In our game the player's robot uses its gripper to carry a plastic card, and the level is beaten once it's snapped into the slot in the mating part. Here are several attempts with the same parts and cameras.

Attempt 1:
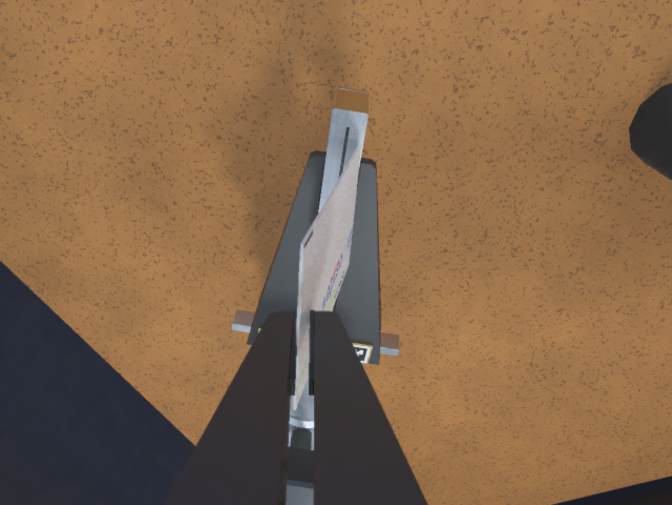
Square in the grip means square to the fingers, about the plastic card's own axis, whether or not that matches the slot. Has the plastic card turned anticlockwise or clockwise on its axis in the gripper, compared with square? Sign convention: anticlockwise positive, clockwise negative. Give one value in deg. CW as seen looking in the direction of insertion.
-3

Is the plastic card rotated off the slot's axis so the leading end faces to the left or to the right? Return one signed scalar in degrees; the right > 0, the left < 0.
8

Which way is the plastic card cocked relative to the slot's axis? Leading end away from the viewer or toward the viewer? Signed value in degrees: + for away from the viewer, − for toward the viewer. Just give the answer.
1
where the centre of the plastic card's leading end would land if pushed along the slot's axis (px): (354, 202)
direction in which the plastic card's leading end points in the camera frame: [0.21, -0.47, 0.86]

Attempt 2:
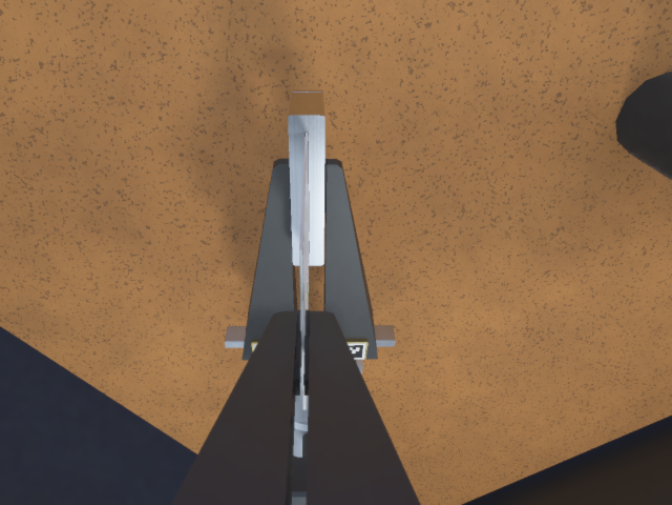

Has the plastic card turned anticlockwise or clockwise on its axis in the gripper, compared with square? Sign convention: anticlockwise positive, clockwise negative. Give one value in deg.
0

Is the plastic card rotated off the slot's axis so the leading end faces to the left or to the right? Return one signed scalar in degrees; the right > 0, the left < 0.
0

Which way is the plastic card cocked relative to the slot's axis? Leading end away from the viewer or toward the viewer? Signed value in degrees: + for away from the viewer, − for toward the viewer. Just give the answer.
0
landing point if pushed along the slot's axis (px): (307, 197)
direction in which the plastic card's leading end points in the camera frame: [-0.03, -0.53, 0.85]

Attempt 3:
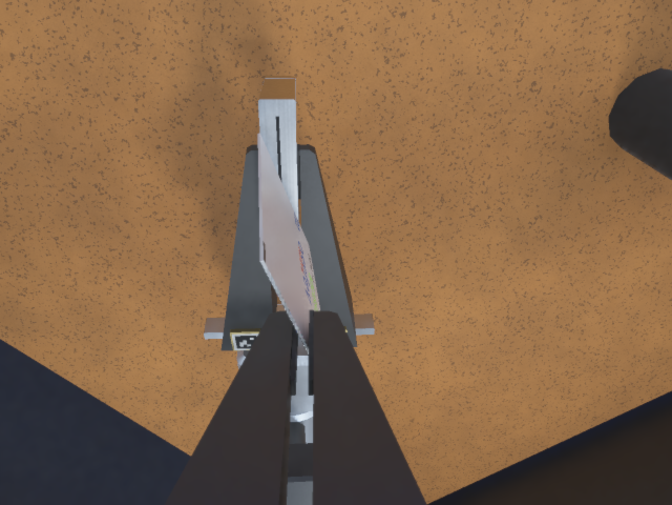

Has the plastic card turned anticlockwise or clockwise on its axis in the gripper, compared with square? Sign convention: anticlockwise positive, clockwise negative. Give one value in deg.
19

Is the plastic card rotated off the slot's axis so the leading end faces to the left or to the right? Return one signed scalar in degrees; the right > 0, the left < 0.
-4

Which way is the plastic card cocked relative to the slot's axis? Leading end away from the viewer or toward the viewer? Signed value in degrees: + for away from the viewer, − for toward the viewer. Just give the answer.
-1
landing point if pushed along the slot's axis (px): (285, 189)
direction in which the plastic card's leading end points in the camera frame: [-0.13, -0.55, 0.82]

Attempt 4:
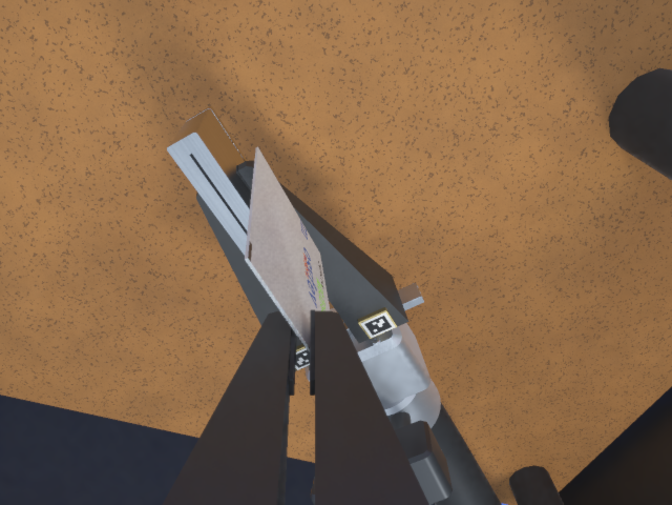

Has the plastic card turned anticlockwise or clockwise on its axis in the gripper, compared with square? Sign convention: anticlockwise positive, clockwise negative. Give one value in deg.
27

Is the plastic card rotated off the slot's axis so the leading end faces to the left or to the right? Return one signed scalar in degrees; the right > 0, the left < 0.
-2

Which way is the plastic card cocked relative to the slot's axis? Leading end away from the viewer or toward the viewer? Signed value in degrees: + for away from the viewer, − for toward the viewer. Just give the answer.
2
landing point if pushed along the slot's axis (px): (290, 202)
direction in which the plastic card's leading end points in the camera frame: [-0.11, -0.50, 0.86]

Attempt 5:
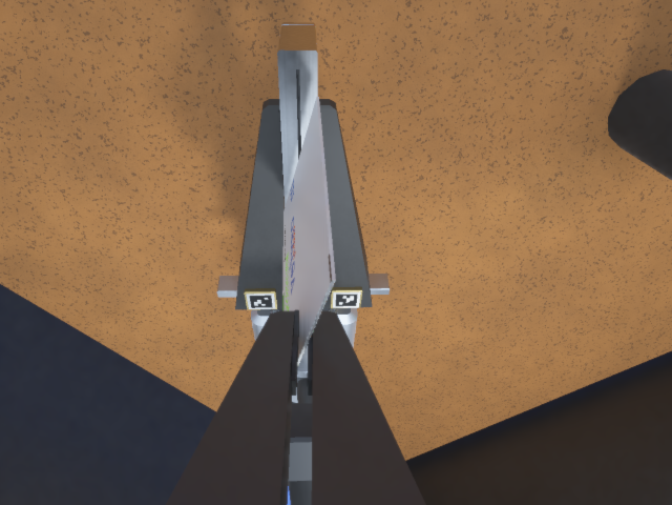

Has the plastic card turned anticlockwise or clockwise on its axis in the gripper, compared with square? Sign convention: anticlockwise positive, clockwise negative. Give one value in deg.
-15

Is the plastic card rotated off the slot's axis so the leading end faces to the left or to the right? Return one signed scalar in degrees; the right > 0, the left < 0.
-1

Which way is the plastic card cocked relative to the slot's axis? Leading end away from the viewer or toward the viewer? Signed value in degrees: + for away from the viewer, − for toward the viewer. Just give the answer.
-7
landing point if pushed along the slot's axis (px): (299, 153)
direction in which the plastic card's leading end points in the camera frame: [-0.06, -0.71, 0.70]
